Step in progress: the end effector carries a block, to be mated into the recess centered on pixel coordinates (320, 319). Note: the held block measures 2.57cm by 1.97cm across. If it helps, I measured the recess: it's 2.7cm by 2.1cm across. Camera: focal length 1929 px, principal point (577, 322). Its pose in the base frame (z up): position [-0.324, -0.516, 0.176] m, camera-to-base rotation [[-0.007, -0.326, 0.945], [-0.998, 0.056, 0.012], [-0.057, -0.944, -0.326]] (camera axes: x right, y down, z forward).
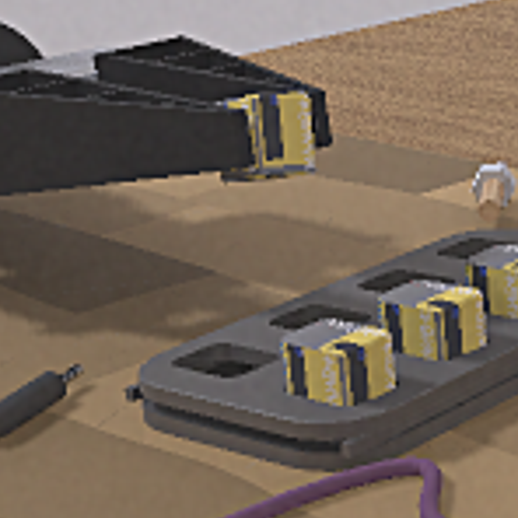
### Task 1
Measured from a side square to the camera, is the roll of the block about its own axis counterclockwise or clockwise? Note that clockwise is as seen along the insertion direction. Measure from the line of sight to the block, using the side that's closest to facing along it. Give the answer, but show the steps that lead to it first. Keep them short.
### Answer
Across its lower end, its midline runs from (242, 180) to (294, 176)
Square to the camera, that would run from (237, 181) to (299, 175)
So it's rolled about 34° counterclockwise
Final answer: counterclockwise
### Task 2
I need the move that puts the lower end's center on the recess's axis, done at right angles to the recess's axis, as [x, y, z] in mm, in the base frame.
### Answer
[-10.1, -12.2, 0.0]
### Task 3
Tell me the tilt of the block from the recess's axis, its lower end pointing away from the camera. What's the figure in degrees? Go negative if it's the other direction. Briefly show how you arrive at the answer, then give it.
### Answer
If it were straight, the block would be seen about 76° from end-on
It's seen about 92° from end-on
Its top leans 92 - 76 = 16° away from the camera, so its lower end points toward the camera
Final answer: -16
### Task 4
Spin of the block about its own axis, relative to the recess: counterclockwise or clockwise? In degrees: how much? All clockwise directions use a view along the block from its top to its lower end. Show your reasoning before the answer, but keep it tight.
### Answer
Across its lower end, its midline runs from (242, 180) to (294, 176)
Matched to the recess, that would run from (245, 179) to (291, 177)
So it's rolled about 9° clockwise
Final answer: clockwise, 9°
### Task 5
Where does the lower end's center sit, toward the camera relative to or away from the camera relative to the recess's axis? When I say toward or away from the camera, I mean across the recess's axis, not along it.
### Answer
away
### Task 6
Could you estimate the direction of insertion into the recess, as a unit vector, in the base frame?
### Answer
[0.00, 0.00, -1.00]
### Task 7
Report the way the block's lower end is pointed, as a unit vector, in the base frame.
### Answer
[-0.27, -0.04, -0.96]
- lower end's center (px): (268, 178)
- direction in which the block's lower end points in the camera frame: [0.09, 0.99, 0.06]
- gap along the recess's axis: 41.2 mm
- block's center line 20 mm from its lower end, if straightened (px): (261, 111)
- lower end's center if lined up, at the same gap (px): (305, 185)
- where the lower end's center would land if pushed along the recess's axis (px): (283, 311)
